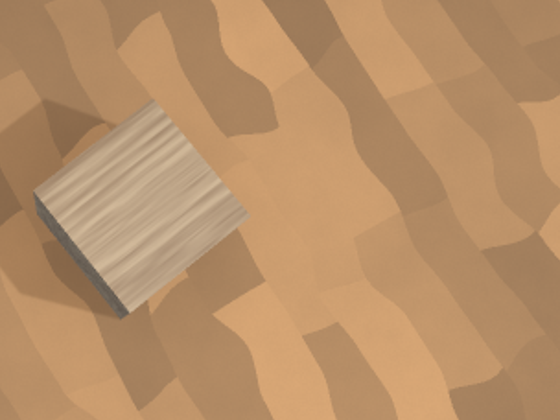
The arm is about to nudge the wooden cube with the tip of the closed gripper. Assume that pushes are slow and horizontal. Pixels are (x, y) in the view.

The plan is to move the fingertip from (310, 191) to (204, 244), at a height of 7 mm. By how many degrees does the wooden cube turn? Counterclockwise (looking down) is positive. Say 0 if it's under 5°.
-28
